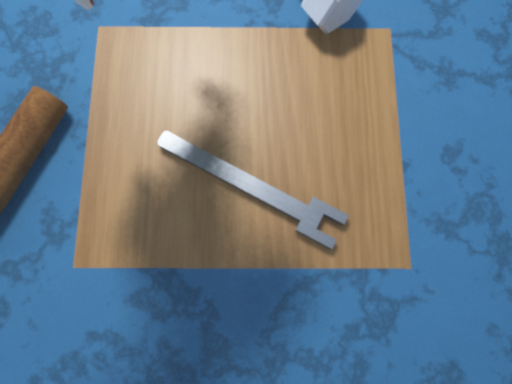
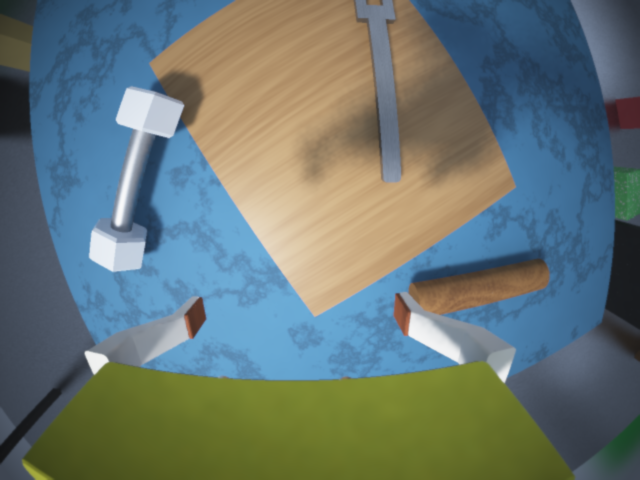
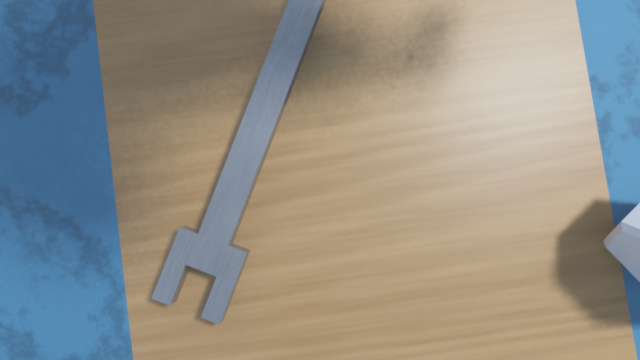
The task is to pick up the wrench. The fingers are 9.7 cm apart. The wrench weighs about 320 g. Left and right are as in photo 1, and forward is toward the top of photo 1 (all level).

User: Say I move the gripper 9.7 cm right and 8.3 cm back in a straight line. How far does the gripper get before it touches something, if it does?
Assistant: All the way
